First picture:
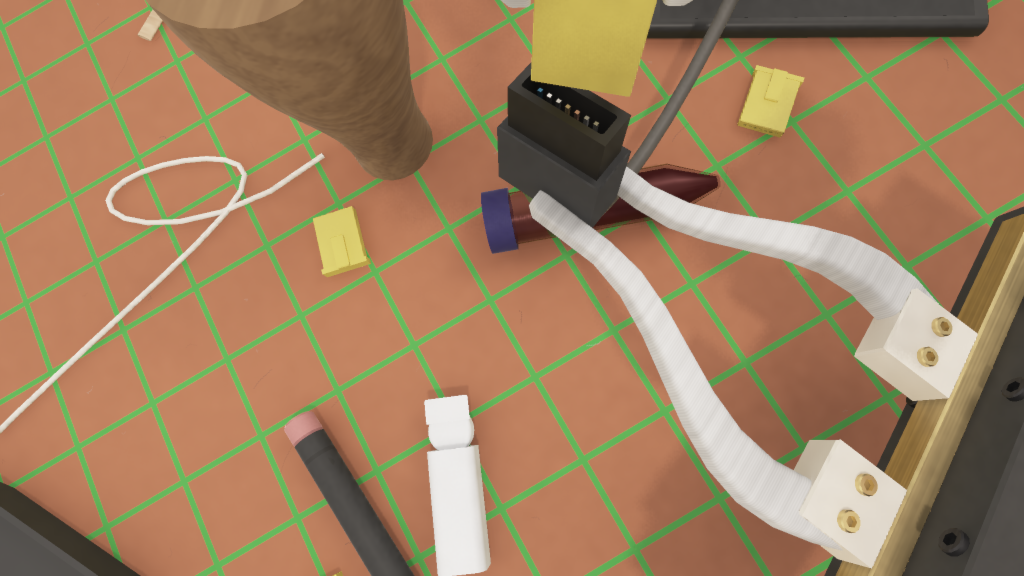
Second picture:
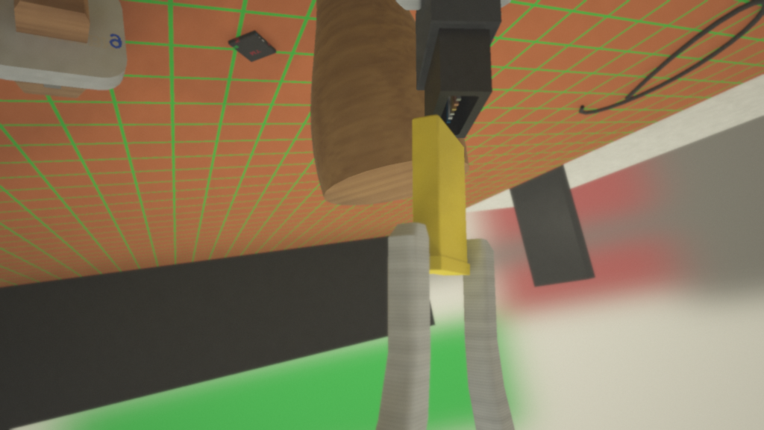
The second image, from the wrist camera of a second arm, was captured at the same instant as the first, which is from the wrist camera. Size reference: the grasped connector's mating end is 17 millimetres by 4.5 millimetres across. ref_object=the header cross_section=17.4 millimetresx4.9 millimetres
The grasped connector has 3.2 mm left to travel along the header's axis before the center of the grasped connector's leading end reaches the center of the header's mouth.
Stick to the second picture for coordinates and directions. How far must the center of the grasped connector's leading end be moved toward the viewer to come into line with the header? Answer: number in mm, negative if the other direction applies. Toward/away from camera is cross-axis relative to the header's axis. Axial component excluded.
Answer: -1.0

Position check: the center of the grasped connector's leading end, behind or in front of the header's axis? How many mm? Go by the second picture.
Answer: In front, 1.0 mm

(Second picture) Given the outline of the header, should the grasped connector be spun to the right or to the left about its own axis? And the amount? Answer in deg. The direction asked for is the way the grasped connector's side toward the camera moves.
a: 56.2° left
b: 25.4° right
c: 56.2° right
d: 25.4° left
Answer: b

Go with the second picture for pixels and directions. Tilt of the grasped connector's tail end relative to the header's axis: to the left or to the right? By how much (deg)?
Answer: 0.0°

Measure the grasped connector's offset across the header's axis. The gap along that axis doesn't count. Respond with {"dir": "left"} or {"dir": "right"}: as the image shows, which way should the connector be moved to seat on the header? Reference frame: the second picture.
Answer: {"dir": "right"}

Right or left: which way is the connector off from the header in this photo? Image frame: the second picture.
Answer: It's off to the left.

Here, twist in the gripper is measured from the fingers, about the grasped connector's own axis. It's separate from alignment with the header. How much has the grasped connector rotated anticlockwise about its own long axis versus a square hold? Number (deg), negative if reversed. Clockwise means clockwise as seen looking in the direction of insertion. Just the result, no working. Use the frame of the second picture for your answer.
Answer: -12.7

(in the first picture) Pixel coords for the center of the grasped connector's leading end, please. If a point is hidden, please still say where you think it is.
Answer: (581, 79)

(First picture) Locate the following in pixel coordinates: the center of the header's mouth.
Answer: (568, 100)

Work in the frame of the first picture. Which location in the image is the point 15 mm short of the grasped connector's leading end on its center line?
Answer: (593, 7)

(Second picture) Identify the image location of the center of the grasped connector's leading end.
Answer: (440, 133)

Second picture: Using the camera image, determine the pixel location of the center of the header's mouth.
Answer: (454, 117)

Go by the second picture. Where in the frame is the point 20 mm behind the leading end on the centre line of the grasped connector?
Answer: (442, 246)

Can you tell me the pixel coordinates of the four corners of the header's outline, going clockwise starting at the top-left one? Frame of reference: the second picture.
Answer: (449, 95), (479, 96), (458, 135), (433, 134)

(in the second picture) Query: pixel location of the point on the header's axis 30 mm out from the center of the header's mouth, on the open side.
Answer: (458, 288)

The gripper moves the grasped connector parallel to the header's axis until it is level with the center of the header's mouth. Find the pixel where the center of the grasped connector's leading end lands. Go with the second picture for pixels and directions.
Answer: (439, 116)

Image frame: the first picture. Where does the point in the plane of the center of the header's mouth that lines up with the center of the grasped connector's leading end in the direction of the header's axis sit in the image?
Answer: (579, 92)

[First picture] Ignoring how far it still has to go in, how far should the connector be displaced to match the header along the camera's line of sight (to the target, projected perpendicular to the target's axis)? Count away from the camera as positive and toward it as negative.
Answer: -2.1 mm

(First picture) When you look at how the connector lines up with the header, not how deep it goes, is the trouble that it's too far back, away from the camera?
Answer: Yes
